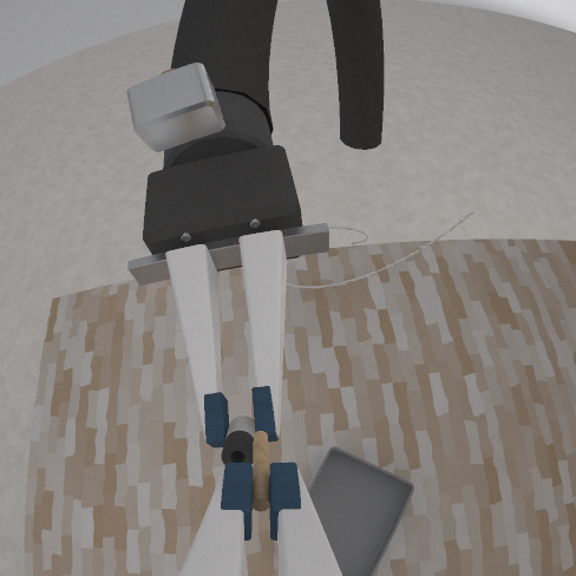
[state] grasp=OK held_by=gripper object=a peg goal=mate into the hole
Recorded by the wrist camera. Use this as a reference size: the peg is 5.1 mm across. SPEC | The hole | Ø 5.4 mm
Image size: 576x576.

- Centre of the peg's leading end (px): (260, 436)
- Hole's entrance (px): (237, 457)
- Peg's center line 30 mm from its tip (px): (261, 490)
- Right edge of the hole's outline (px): (244, 458)
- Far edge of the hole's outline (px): (236, 463)
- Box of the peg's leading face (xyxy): [253, 430, 267, 442]
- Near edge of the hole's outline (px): (238, 450)
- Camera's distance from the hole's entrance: 14.9 cm
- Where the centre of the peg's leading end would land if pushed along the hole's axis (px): (260, 435)
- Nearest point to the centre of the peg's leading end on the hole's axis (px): (237, 458)
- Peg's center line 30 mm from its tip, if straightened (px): (255, 484)
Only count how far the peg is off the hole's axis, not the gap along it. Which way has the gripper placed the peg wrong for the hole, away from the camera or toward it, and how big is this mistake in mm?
Toward the camera, 10.5 mm.
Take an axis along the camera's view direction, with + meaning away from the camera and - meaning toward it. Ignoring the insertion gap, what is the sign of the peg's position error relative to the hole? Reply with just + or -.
-
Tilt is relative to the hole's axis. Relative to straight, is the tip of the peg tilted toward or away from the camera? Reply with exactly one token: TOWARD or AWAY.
TOWARD
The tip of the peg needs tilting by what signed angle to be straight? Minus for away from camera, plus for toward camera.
-4°
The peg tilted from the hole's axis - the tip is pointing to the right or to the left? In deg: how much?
Left, 4 degrees
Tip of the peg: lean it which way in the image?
Right
